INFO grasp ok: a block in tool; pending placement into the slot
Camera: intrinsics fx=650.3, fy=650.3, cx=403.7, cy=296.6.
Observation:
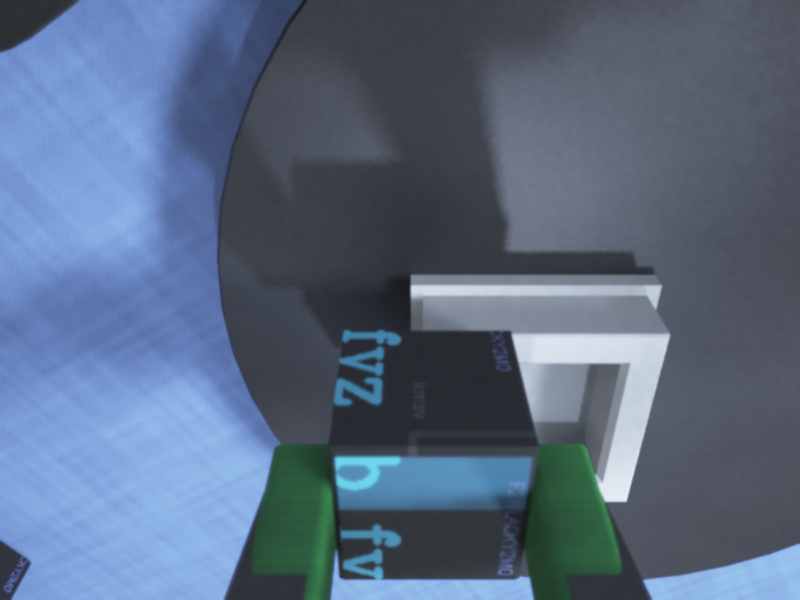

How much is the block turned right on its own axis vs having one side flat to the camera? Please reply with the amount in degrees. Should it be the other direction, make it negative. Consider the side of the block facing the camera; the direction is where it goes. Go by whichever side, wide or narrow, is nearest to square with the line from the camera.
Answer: 2.9

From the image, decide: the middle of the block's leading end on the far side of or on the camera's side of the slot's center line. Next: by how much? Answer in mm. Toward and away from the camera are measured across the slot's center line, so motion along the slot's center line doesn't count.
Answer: Camera's side, 13 mm

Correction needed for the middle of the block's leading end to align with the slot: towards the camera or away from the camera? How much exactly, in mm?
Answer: Away, 13 mm

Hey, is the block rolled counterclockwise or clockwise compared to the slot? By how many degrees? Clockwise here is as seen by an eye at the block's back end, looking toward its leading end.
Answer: 0.0°

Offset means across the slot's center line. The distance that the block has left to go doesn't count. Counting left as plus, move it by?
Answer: -16 mm

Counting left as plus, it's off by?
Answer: 16 mm

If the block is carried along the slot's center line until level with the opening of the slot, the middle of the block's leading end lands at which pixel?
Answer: (425, 381)

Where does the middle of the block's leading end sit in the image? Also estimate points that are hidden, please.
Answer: (425, 391)

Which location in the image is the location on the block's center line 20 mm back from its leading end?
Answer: (430, 492)

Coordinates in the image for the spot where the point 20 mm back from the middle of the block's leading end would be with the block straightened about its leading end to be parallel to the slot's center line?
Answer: (430, 492)

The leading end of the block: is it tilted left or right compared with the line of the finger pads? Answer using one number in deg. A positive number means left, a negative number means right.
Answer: 0.0

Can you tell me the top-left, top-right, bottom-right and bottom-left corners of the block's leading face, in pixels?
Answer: (350, 331), (503, 331), (492, 443), (356, 443)

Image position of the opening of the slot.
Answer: (535, 426)
